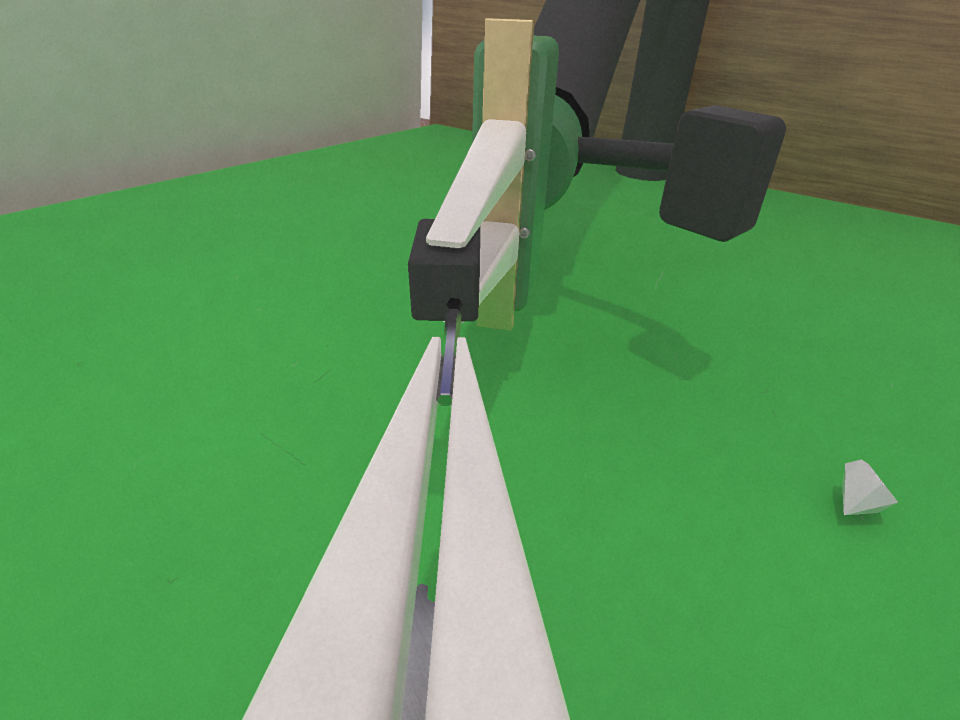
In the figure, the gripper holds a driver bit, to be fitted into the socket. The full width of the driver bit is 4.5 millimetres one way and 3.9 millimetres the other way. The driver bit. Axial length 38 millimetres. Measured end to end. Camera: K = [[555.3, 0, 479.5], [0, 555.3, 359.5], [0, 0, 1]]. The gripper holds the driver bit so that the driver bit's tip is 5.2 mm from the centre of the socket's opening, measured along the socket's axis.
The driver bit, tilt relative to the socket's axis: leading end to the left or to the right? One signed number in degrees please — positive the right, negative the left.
0.0

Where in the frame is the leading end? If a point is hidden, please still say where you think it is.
(453, 314)

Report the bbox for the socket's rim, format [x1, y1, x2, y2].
[446, 298, 462, 311]

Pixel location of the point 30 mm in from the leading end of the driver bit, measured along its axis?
(447, 379)

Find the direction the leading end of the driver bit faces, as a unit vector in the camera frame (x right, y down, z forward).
[0.02, -0.60, 0.80]

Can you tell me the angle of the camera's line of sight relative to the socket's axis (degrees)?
31.4 degrees

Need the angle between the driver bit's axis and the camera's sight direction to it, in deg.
32.4 degrees

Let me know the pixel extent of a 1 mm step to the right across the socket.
3.4

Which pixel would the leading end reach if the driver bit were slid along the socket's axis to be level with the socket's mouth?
(454, 304)

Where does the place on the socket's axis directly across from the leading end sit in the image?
(453, 314)
